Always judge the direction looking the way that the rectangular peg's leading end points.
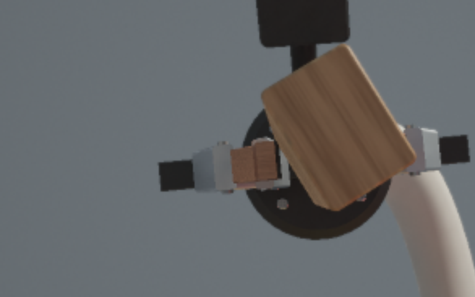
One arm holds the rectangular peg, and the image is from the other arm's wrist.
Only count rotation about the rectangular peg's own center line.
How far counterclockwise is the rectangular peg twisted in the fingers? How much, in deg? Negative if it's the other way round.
-26
